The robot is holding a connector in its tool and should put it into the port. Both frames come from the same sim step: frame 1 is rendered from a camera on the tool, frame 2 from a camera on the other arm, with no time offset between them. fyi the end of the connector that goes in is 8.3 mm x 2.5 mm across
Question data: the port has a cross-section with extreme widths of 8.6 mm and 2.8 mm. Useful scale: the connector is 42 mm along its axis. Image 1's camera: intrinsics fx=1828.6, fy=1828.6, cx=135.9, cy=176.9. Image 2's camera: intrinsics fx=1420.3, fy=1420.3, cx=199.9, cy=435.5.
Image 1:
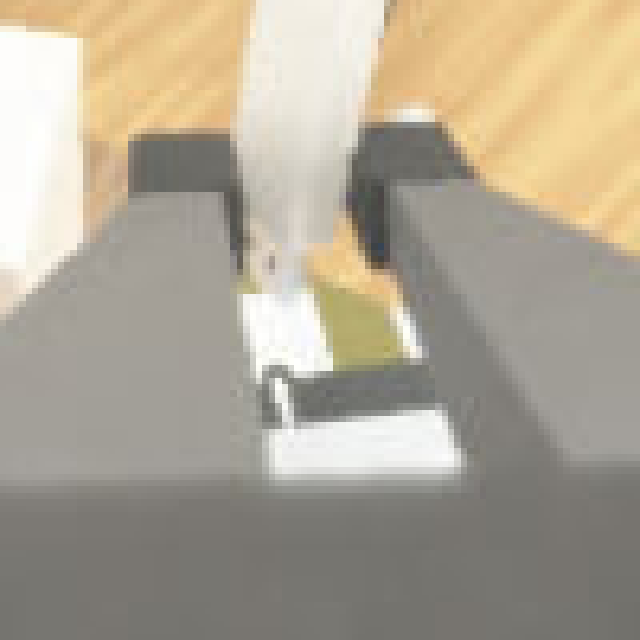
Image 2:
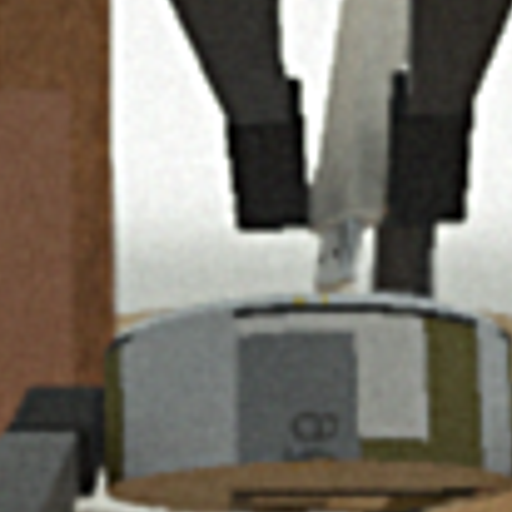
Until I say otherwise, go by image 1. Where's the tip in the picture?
(266, 279)
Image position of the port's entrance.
(283, 395)
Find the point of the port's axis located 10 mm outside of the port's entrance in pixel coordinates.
(283, 306)
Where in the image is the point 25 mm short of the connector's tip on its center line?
(313, 30)
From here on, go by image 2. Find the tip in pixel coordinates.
(334, 286)
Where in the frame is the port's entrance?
(344, 347)
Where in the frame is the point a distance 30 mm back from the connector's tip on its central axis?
(369, 40)
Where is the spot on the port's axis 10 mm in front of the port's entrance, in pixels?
(342, 258)
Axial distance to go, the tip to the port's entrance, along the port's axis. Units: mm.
8.4 mm
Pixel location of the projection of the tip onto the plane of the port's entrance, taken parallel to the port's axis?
(336, 359)
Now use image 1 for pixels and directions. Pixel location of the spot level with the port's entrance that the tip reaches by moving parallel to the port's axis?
(267, 353)
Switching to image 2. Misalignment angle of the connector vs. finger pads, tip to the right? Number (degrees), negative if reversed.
-8.9
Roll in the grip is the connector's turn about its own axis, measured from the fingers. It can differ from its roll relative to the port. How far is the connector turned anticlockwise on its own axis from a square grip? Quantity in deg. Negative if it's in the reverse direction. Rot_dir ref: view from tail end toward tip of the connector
28.3
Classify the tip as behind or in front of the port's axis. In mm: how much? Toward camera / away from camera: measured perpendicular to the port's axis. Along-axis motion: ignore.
Behind, 5.6 mm
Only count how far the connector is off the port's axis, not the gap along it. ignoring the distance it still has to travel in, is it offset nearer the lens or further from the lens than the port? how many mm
further from the lens, 5.6 mm
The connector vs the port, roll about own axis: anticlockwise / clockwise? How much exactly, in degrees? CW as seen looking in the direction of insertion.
Anticlockwise, 21.5°
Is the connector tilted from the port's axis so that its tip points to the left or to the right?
Left
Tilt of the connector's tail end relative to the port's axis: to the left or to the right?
Right
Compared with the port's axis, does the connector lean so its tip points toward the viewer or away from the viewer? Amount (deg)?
Toward, 1.0°
